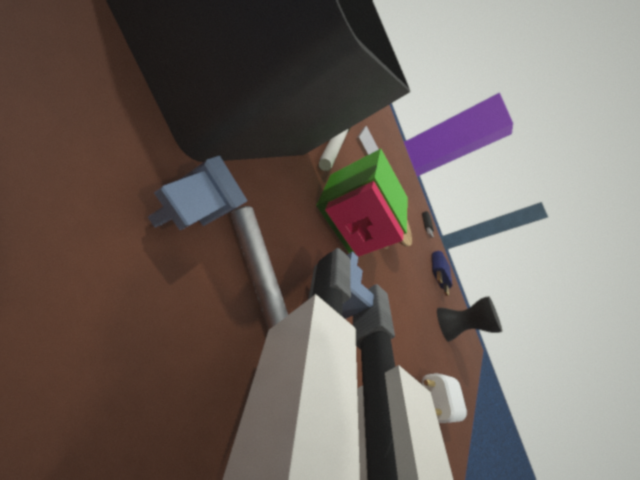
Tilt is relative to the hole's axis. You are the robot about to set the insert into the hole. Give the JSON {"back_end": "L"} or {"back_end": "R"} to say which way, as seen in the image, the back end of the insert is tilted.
{"back_end": "R"}

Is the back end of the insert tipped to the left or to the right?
right

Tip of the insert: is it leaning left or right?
Left.

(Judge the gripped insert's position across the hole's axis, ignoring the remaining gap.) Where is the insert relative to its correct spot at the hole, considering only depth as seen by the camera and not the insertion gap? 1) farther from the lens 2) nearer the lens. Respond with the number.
1

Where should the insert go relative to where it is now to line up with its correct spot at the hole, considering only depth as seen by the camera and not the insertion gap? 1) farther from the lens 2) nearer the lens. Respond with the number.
2

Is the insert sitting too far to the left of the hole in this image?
Yes

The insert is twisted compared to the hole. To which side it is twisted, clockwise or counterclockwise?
Counterclockwise

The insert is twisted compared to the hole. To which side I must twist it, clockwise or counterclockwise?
Clockwise
